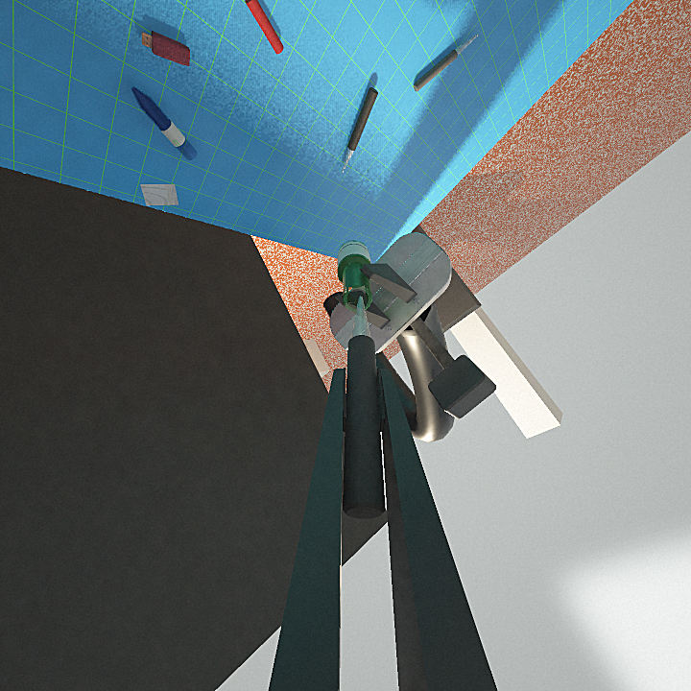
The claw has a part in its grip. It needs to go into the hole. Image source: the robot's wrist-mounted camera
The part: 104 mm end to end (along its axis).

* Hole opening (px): [357, 299]
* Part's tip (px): [360, 297]
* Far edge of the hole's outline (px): [358, 308]
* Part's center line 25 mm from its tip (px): [361, 328]
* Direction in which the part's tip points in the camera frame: [0.02, -0.69, 0.72]
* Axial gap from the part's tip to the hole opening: 12.3 mm
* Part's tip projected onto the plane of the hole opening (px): [359, 287]
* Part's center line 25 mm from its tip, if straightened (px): [363, 321]
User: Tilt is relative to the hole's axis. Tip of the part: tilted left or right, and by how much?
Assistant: Right by 3°
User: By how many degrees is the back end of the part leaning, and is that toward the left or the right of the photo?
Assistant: 3°, toward the left.
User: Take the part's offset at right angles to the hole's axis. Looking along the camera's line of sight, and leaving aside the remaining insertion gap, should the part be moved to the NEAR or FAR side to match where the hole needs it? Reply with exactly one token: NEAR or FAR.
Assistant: FAR
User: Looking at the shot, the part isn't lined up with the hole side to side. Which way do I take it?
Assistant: Left
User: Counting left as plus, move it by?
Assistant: 1.7 mm
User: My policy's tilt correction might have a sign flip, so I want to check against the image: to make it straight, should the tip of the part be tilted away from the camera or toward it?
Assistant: The tip should be tilted away from the camera.
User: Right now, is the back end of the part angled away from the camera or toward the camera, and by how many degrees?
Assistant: Away from the camera, 8 degrees
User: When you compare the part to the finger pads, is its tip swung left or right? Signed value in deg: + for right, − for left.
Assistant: 1
